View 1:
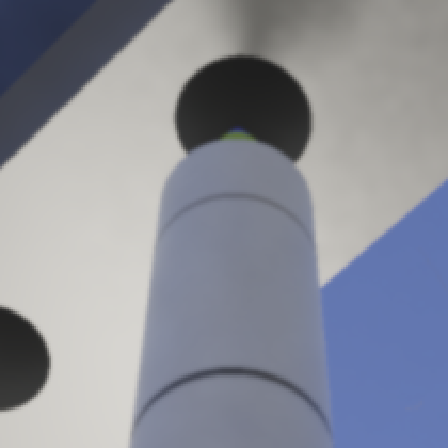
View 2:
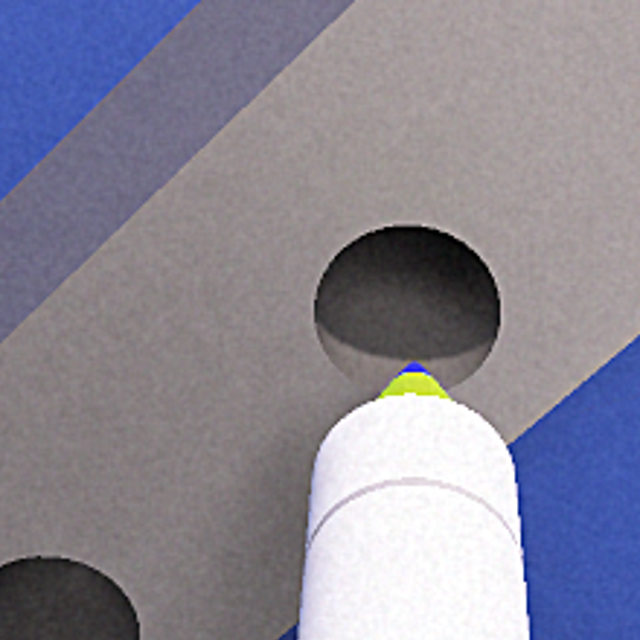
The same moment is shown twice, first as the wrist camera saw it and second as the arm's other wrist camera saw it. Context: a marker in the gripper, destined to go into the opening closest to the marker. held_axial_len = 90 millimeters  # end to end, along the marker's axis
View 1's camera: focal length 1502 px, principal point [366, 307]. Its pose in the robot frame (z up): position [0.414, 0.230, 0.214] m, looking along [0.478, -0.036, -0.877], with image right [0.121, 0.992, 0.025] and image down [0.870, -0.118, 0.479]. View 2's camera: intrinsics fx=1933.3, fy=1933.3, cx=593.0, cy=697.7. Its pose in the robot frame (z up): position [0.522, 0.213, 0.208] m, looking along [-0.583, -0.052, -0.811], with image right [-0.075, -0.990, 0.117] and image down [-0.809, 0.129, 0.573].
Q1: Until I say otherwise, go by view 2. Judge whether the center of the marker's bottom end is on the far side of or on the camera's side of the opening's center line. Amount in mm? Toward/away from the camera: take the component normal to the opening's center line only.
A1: far side, 1.3 mm
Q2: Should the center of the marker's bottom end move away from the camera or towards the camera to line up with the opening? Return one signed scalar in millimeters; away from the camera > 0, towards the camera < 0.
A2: -1.3
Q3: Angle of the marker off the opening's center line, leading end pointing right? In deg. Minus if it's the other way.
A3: 2
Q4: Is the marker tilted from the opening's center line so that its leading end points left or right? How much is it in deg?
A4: right, 2°
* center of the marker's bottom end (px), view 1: [238, 134]
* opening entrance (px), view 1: [243, 121]
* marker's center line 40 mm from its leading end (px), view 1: [233, 359]
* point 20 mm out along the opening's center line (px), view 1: [232, 210]
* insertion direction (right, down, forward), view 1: [-0.03, -0.48, 0.88]
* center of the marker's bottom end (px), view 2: [414, 370]
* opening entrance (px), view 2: [408, 314]
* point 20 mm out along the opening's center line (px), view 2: [420, 447]
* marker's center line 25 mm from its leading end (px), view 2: [414, 559]
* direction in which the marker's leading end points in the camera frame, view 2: [-0.08, -0.57, 0.82]
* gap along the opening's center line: 6.5 mm
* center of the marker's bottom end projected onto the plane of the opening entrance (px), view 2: [410, 330]
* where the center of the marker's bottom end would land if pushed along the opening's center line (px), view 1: [241, 108]
